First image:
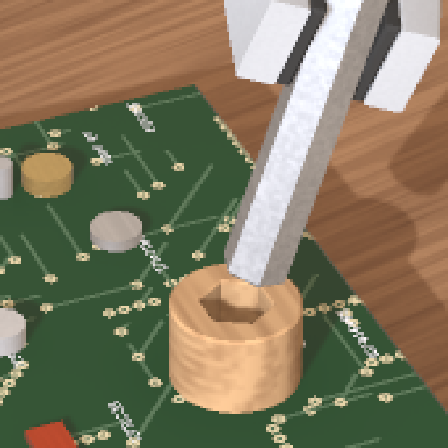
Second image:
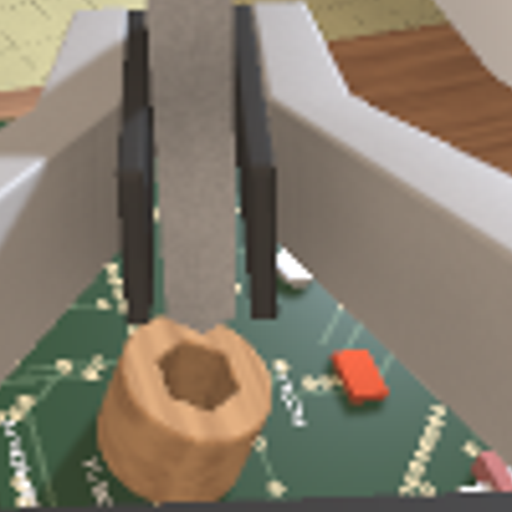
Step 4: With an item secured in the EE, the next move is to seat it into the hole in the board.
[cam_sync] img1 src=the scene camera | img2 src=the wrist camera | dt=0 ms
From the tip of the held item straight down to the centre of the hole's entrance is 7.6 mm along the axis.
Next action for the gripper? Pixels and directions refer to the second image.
Swing the item's rear end 15° right and 12° farther from the camera, pivoting on its bottom. Roll it 17° counterclockwise, as seen from its rear end. Shift the item 2.9 mm right and 2.9 mm closer to the camera. Then push it straight in.
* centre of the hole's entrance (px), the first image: (236, 301)
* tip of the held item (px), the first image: (252, 271)
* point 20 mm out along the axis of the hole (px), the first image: (237, 180)
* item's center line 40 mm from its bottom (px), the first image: (347, 10)
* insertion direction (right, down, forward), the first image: [-0.02, 0.82, 0.57]
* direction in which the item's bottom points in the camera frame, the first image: [-0.31, 0.85, 0.42]
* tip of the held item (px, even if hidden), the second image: (201, 303)
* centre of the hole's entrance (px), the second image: (198, 374)
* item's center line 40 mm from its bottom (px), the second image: (190, 51)
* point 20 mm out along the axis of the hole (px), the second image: (249, 255)
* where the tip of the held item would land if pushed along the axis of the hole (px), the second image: (183, 346)
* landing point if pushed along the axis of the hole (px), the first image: (251, 317)
